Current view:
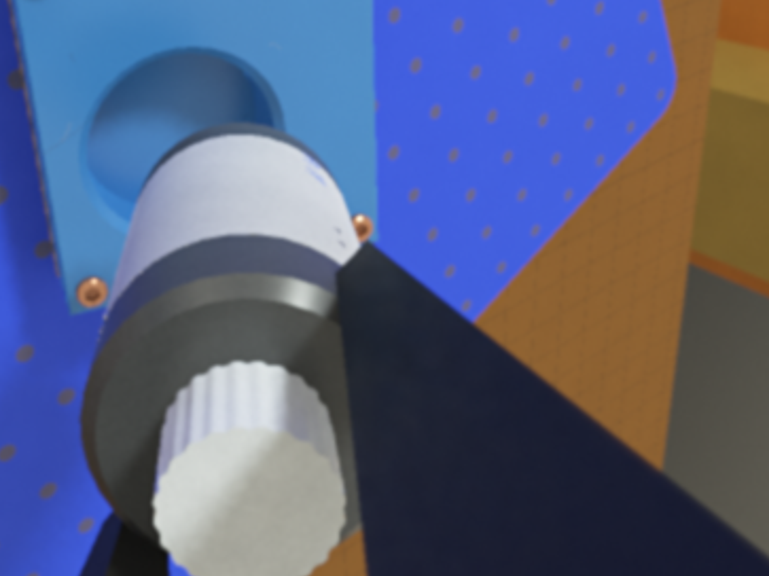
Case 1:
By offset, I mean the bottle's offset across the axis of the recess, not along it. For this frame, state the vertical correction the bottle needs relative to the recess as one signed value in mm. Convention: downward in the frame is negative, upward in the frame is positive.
-1 mm

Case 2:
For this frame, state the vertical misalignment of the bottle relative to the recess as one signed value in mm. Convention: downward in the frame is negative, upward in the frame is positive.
+1 mm

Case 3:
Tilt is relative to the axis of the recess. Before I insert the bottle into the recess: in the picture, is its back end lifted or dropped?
Lifted

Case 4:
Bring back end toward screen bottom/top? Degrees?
Toward screen bottom, 7°

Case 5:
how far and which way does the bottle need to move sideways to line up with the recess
1 mm left

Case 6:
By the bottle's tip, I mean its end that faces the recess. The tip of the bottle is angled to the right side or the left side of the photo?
It is angled to the right side.

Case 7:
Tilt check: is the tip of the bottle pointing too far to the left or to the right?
right
